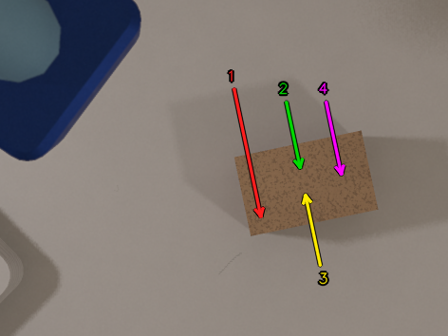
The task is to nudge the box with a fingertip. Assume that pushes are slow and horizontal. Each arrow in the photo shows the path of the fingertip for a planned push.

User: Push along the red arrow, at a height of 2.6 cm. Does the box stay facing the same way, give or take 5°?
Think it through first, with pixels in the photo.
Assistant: The push goes from [234, 89] to [260, 216].
In the photo, it goes mostly down.
The center of mass is at [303, 183].
The push's line passes left of the center of mass.
Pushing down, left of the center of mass, turns it counterclockwise.
Answer: No
